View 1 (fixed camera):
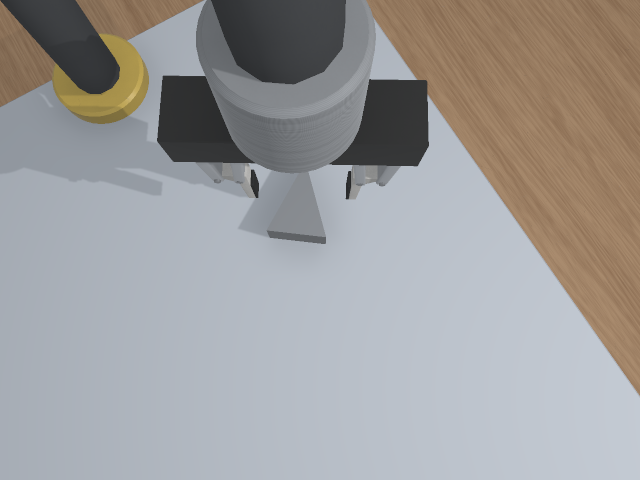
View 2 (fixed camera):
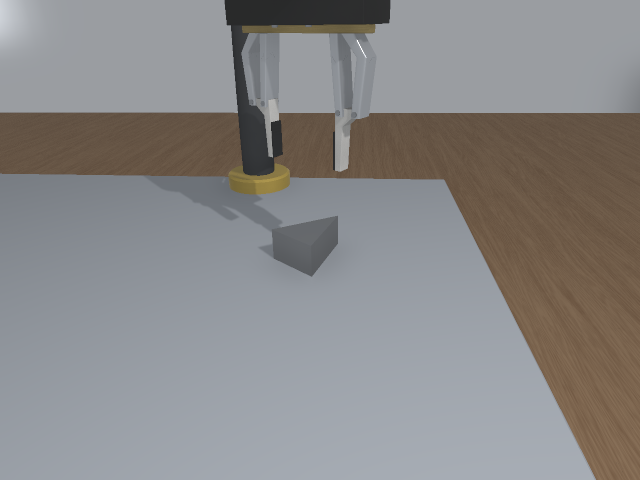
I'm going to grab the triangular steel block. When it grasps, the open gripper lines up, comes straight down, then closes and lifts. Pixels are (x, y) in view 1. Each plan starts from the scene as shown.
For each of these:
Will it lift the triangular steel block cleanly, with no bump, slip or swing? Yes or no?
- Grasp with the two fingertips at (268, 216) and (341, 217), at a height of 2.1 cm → Yes
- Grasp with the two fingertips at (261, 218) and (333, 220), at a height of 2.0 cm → Yes
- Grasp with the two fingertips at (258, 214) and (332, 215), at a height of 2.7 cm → Yes
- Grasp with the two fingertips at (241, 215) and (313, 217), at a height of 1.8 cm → No
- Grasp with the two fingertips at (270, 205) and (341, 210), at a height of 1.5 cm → Yes
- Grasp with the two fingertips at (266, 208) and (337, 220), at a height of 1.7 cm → Yes
